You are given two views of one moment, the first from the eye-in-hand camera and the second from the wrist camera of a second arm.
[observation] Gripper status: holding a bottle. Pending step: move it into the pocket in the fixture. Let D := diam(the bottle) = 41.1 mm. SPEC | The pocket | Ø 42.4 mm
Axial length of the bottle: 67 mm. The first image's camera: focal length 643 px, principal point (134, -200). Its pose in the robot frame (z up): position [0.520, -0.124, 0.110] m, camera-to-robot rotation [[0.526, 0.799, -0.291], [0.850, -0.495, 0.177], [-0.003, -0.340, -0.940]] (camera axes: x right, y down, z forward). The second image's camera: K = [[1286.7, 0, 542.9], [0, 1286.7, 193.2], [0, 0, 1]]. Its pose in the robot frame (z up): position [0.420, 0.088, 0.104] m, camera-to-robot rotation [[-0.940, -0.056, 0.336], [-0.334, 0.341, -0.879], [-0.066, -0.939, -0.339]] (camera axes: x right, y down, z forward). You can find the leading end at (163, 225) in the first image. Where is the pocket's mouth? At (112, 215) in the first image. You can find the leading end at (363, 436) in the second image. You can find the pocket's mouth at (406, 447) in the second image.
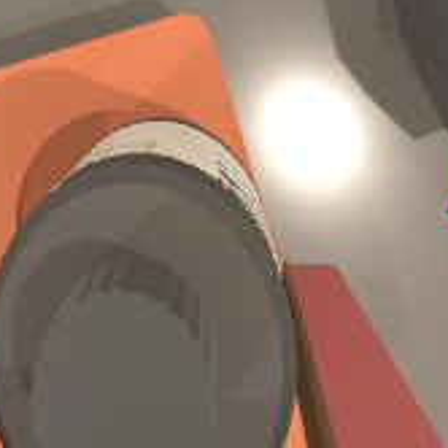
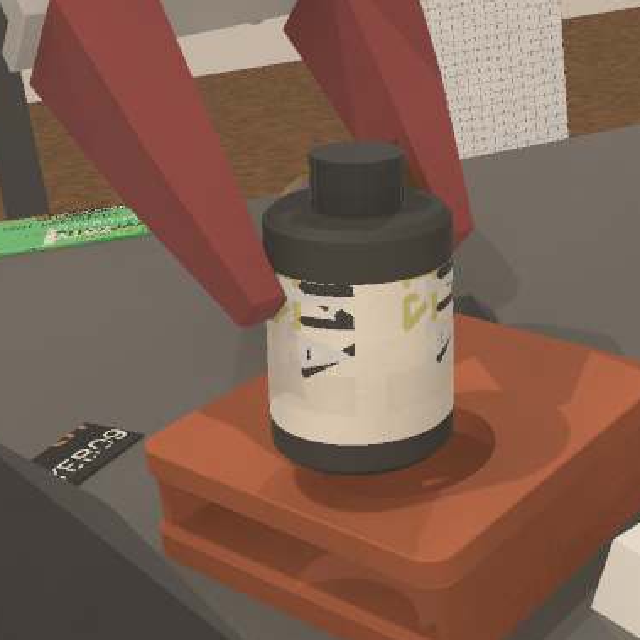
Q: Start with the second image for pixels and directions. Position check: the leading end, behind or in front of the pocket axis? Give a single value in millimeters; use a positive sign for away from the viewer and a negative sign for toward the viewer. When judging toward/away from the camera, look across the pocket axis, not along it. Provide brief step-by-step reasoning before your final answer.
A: The second image: leading end at (363, 436), pocket at (406, 447)
The first image: leading end at (163, 225), pocket at (112, 215)
Let g be the gap along the axis, d the offset away from the second image's camera, and s the offset to the right in the second image
s ≈ -9.5 mm
In the second image it looks 3.8 mm out along the axis: 0.86 g + 0.5 d + 0.01 s = 3.8
In the first image it looks 0.3 mm out along the axis: 0.23 g + 0.91 d - 0.34 s = 0.3
Solving: g = 7.5 mm, d = -5.1 mm
Answer: -5.1
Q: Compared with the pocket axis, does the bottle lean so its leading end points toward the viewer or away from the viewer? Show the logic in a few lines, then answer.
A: If it were straight, the bottle would be seen about 60° from end-on
It's seen about 64° from end-on
Its tail end leans 64 - 60 = 4° away from the viewer, so its leading end points toward the viewer
Answer: toward
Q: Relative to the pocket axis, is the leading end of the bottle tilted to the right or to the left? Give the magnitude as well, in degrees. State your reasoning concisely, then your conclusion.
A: Leading end at (363, 436)
50 mm back along its center line: (358, 228)
If it were straight, that would be at (337, 234)
The difference has a component of 21.6 px to the right
At about 4.65 px/mm, that's 21.6 / 4.65 = 4.6 mm
Its tail end leans asin(4.6 / 50) = 5° that way, so its leading end points to the left
Answer: left, 5°
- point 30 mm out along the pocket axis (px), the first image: (106, 261)
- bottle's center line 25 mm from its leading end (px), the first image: (153, 267)
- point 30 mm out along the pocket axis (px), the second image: (393, 333)
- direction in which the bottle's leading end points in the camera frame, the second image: [-0.02, 0.96, 0.27]
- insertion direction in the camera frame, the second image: [0.07, 0.94, 0.34]
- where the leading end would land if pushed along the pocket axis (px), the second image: (367, 465)
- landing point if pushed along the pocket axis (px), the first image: (162, 216)
